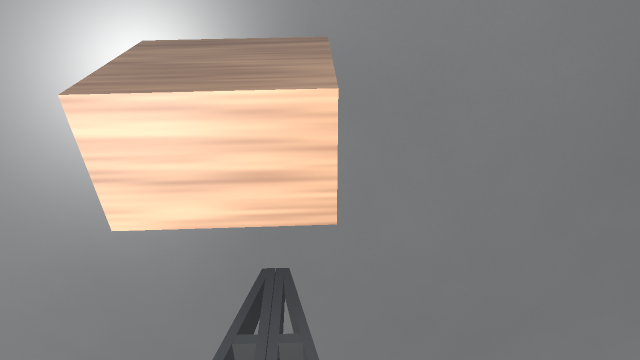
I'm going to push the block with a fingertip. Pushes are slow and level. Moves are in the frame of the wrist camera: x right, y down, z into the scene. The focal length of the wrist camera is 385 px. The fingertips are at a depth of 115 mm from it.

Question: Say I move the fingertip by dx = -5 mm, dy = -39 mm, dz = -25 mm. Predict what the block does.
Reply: It slides along with almost no turn.

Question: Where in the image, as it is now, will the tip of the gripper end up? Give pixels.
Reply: (241, 137)

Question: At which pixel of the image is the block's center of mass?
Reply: (230, 124)

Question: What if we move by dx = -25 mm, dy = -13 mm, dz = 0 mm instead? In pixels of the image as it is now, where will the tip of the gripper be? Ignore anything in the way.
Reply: (193, 234)

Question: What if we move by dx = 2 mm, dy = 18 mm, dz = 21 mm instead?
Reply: (288, 311)
